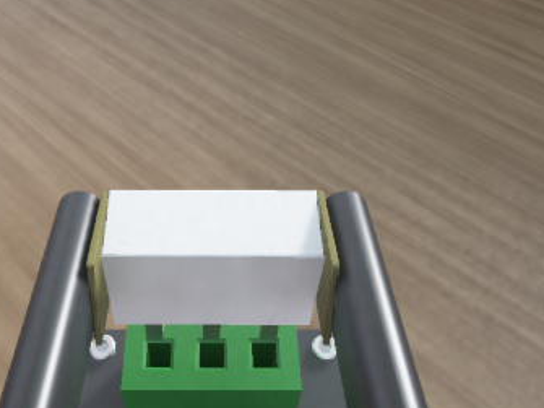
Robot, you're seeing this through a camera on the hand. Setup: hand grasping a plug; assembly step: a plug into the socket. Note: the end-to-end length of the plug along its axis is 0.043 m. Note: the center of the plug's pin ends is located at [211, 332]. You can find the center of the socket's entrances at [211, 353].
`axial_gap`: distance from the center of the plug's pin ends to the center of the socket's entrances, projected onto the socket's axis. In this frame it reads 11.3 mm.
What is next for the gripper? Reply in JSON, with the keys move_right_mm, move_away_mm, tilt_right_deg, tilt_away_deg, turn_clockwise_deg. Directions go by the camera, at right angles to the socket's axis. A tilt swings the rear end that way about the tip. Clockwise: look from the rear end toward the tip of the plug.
{"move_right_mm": 0.0, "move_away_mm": 0.1, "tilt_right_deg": 0, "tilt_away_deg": 0, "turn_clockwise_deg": 0}
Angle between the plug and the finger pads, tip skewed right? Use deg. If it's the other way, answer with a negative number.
0
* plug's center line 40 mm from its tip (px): [212, 231]
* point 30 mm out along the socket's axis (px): [211, 289]
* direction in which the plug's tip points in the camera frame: [-0.01, 0.73, 0.68]
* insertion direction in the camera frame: [0.00, 0.73, 0.68]
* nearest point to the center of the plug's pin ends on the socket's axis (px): [211, 331]
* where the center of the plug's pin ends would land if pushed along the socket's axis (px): [211, 354]
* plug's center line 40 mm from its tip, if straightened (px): [212, 231]
